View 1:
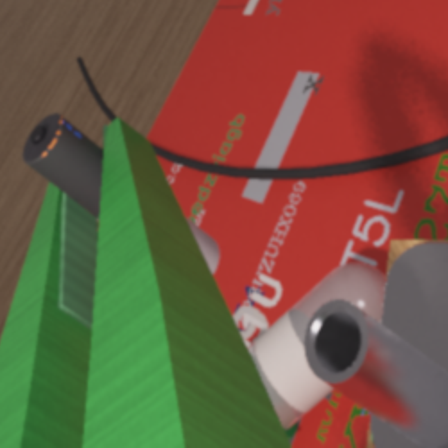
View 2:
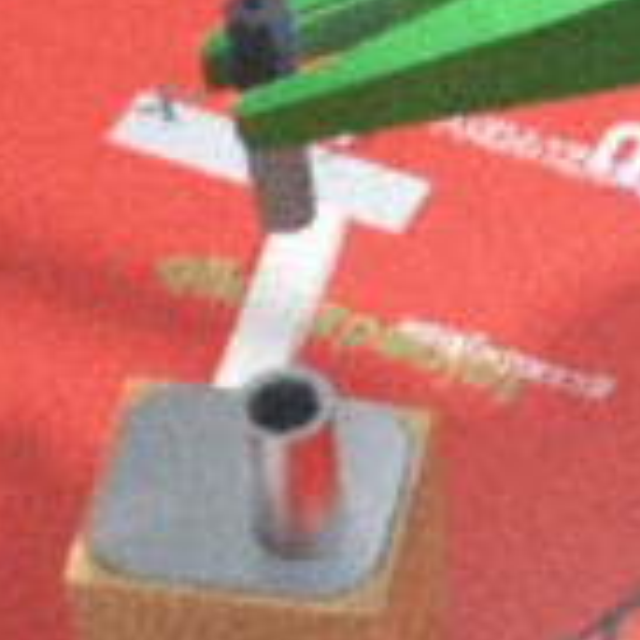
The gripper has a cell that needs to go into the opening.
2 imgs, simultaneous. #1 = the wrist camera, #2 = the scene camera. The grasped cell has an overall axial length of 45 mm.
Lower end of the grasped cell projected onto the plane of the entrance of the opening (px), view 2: (309, 392)
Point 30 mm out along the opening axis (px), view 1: (239, 273)
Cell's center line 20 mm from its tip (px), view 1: (131, 208)
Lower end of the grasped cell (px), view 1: (200, 262)
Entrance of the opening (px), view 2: (283, 403)
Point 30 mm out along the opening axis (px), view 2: (266, 281)
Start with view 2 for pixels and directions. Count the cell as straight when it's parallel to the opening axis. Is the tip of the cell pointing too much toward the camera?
Yes
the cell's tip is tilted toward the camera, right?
yes
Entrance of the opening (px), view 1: (335, 339)
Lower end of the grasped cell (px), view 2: (287, 216)
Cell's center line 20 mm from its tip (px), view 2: (272, 121)
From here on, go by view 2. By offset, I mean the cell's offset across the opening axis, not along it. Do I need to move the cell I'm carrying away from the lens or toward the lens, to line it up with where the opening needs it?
I need to move it toward the lens.
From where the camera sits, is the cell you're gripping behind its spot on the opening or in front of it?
Behind
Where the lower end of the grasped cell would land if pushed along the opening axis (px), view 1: (343, 361)
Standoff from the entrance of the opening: 42.8 mm
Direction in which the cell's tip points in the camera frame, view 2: [0.10, 0.64, 0.77]
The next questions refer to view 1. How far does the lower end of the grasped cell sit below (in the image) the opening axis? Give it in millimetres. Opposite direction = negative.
+2.7
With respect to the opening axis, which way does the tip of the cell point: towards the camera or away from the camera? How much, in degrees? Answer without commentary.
2 degrees away
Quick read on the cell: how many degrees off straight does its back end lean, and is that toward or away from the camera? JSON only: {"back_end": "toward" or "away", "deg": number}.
{"back_end": "toward", "deg": 2}
